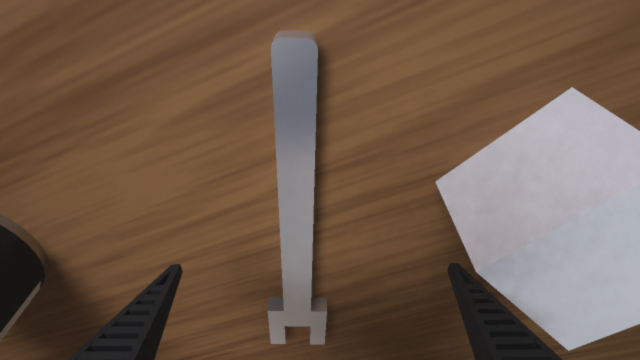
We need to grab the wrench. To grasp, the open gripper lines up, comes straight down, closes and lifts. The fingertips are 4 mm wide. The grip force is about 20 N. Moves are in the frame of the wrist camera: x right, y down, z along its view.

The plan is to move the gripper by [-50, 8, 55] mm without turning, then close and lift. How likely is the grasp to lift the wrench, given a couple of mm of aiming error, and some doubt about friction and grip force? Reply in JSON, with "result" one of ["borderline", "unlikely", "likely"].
{"result": "borderline"}

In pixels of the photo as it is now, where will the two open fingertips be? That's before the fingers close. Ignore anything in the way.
[127, 256] and [313, 255]

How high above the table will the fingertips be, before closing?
5 mm
